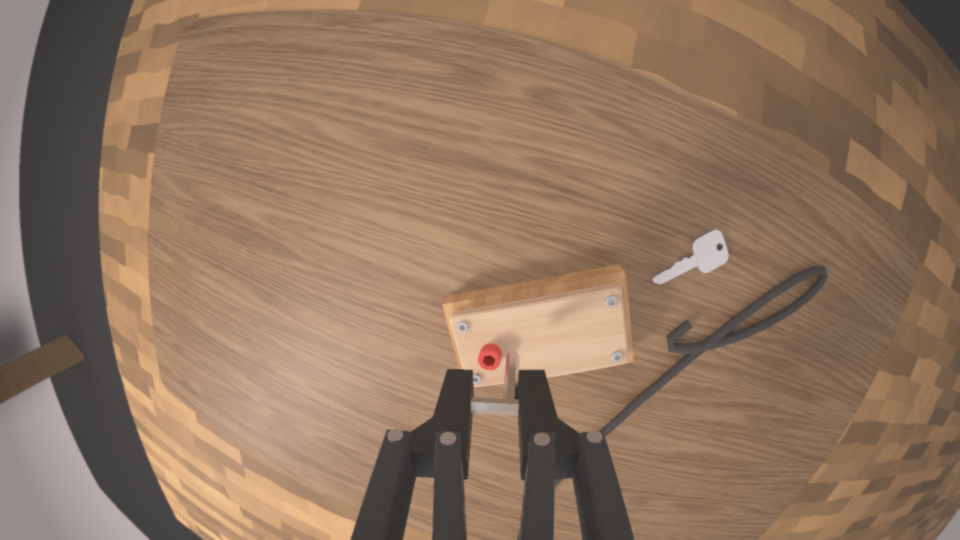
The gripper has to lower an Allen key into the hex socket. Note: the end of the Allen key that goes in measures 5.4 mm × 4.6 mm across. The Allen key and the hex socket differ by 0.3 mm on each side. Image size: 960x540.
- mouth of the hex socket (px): [488, 360]
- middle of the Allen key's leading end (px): [513, 356]
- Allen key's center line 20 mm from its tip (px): [511, 381]
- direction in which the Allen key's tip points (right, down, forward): [0.11, -0.25, 0.96]
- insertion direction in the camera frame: [0.15, -0.23, 0.96]
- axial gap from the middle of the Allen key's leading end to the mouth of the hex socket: 6.5 mm
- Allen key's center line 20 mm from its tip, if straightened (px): [509, 380]
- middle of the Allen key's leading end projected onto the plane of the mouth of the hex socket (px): [514, 349]

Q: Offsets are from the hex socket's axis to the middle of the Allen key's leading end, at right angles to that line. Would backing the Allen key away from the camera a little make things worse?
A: No

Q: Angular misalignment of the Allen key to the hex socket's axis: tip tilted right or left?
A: left

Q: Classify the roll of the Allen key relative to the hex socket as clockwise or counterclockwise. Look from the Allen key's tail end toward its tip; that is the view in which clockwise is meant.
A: clockwise

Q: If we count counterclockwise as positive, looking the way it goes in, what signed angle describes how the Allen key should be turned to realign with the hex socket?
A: 13°
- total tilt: 3°
